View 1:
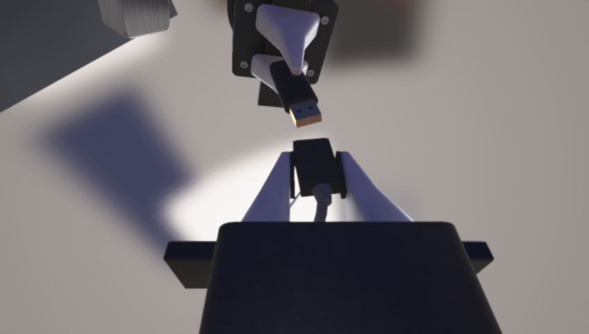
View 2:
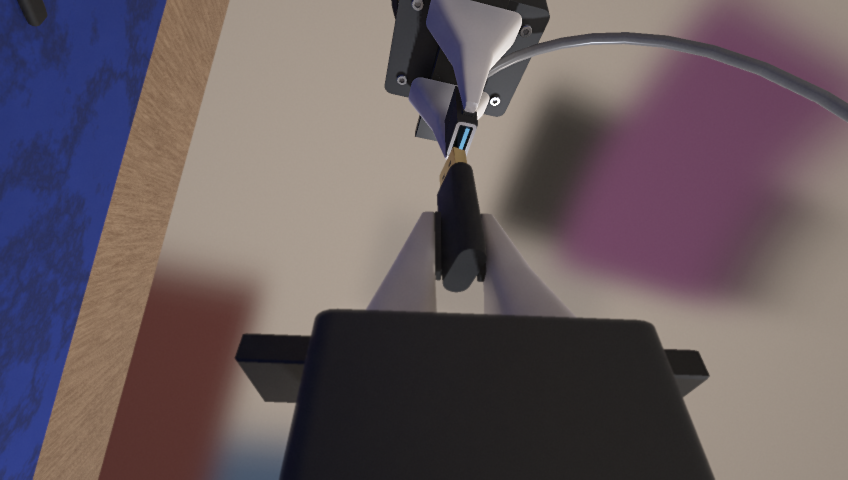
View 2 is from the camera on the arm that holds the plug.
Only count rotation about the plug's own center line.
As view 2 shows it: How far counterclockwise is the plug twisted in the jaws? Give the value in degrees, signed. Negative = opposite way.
-18.7
